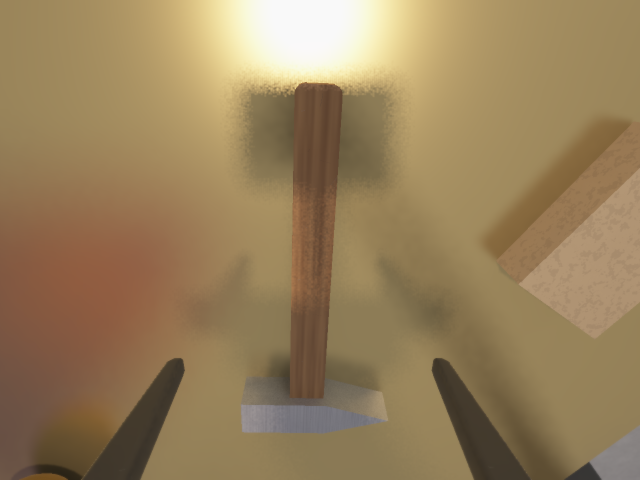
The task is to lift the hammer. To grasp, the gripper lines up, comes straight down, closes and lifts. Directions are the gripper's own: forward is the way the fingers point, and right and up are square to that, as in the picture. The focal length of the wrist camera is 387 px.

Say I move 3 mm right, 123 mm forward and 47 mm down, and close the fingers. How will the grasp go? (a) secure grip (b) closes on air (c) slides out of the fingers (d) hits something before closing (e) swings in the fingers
e
